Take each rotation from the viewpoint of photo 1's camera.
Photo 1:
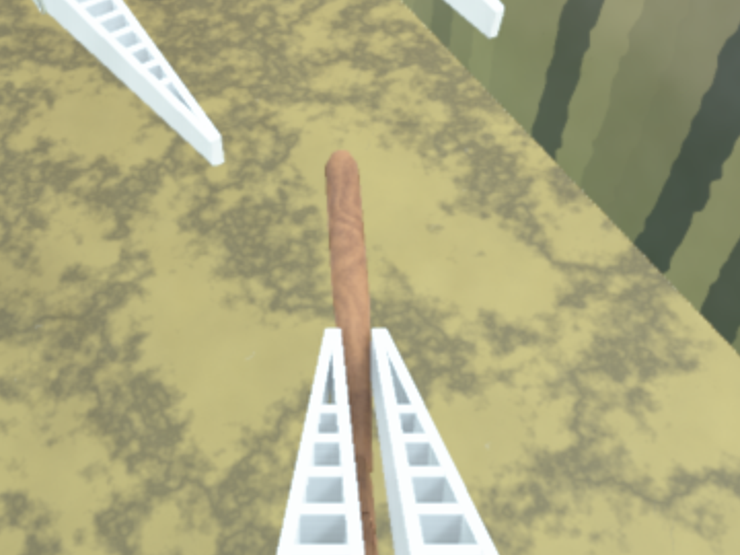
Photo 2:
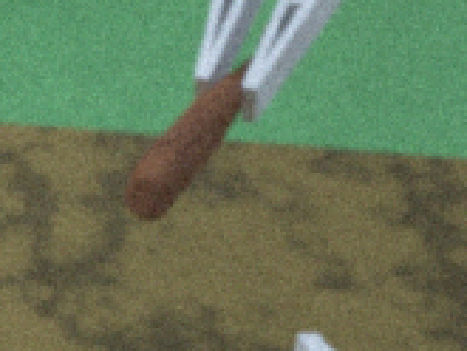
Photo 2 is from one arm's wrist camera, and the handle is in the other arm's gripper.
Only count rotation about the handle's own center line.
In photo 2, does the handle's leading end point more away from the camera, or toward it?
Toward
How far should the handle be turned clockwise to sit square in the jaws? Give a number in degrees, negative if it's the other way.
10
